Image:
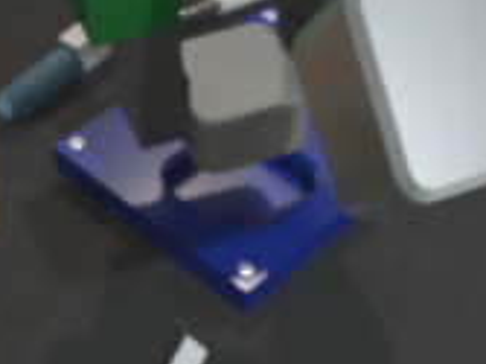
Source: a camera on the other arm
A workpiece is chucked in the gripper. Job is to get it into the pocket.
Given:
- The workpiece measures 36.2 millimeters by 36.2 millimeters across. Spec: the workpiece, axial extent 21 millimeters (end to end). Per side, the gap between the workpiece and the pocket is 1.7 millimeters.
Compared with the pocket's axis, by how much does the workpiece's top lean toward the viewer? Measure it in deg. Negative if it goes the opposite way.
1

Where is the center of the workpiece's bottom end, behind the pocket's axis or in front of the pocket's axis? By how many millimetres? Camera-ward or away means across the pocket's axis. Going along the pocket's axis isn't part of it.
Behind, 3.2 mm

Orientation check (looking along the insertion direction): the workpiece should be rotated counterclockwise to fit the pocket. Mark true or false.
True

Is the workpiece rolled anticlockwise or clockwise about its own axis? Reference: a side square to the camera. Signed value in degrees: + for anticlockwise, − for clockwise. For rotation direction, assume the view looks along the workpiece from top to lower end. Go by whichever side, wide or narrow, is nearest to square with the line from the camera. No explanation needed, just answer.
24

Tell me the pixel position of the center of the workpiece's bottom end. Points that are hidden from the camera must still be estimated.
[235, 124]

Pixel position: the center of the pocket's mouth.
[241, 174]

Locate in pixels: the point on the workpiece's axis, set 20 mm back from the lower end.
[236, 72]

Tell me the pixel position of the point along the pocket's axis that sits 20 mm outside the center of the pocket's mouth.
[246, 126]

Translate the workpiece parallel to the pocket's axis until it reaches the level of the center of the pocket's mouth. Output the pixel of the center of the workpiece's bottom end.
[231, 166]
